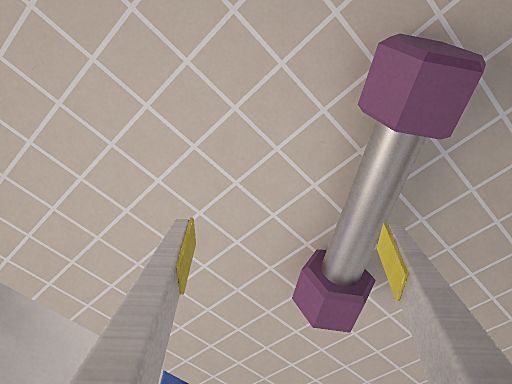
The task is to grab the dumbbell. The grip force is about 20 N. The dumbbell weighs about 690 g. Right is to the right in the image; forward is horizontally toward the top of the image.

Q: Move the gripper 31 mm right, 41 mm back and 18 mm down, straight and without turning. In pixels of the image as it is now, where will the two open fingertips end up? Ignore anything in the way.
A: [272, 273] and [418, 277]

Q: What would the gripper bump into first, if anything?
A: Nothing

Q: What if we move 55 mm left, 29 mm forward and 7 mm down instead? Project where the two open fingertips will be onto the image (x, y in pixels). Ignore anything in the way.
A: [38, 151] and [234, 155]

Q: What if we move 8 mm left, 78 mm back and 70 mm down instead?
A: [210, 254] and [317, 257]

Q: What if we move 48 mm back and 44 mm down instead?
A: [216, 247] and [343, 250]

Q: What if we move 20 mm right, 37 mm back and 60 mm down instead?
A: [252, 213] and [375, 216]

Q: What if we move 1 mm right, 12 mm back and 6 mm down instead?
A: [203, 242] and [373, 246]

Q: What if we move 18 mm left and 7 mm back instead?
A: [150, 244] and [329, 249]
